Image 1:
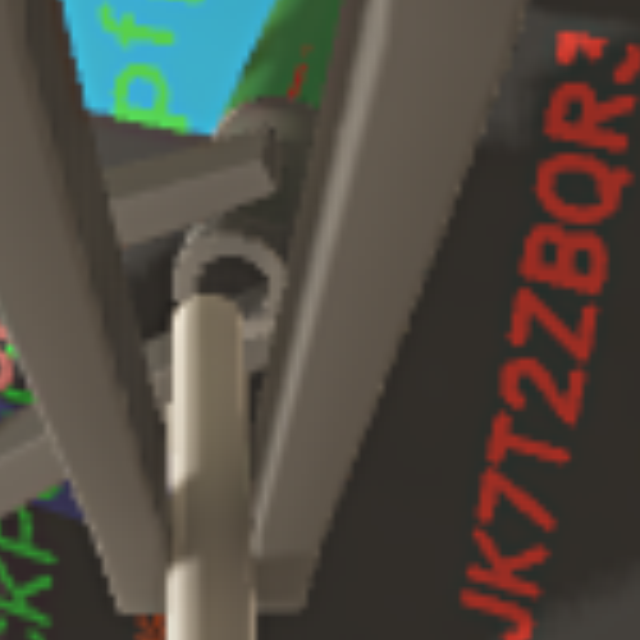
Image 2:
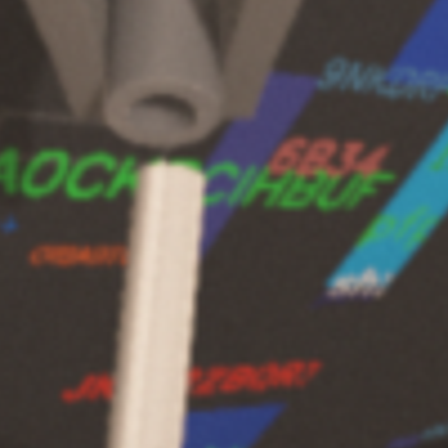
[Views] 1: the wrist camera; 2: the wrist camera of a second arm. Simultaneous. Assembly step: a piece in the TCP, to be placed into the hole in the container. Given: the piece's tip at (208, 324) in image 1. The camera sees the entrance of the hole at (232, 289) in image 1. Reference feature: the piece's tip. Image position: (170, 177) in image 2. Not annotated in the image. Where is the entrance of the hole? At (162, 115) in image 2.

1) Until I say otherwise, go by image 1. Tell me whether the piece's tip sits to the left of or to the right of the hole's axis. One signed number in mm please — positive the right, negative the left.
-1.5
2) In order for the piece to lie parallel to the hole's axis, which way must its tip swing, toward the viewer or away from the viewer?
toward
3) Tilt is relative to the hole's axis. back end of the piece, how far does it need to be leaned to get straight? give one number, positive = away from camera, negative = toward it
+4°
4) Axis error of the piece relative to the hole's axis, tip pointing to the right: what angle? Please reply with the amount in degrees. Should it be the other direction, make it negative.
-10
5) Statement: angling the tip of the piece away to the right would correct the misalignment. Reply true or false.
true
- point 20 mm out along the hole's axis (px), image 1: (206, 365)
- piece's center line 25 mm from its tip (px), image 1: (208, 430)
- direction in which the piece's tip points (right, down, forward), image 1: [-0.03, -0.57, 0.82]
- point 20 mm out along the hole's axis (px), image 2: (160, 237)
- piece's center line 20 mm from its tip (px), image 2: (156, 316)
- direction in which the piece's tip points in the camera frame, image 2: [0.09, -0.86, 0.50]
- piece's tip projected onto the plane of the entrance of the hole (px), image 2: (170, 111)
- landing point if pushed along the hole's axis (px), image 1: (222, 284)
